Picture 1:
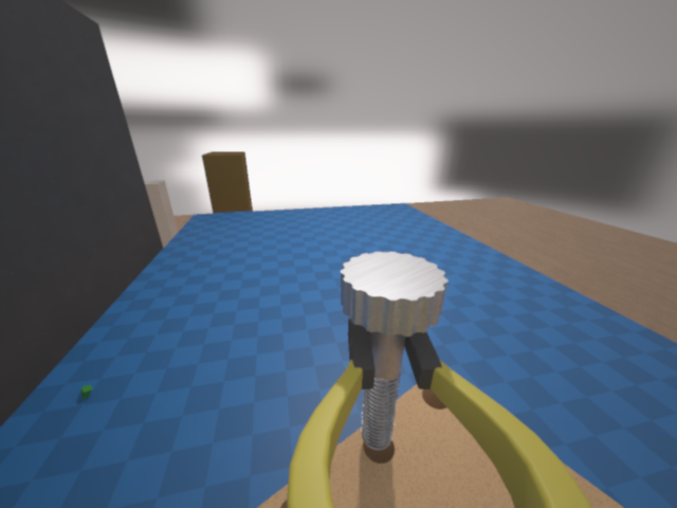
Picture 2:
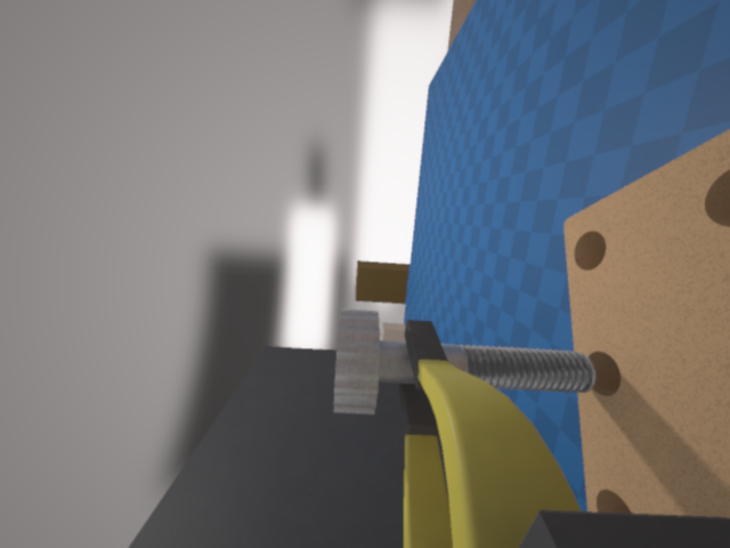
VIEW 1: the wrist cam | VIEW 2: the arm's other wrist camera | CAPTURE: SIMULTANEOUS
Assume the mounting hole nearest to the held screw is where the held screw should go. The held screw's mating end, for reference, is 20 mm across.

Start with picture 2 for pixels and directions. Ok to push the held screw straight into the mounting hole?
No. Move the held screw 3 mm nearer to the camera. Then slide it straight in.
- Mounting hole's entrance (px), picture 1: (378, 446)
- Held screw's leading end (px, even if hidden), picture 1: (376, 435)
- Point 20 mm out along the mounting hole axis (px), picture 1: (381, 426)
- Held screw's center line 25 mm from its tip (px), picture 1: (378, 409)
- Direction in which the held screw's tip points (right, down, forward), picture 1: [0.00, 0.91, 0.42]
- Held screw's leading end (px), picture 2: (580, 371)
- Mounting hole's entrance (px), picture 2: (601, 373)
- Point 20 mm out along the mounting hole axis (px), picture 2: (560, 370)
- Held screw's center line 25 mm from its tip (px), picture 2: (530, 369)
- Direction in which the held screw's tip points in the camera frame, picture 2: [1.00, 0.06, 0.02]
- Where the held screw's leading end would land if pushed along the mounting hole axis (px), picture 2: (596, 372)
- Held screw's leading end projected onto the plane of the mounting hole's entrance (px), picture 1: (375, 442)
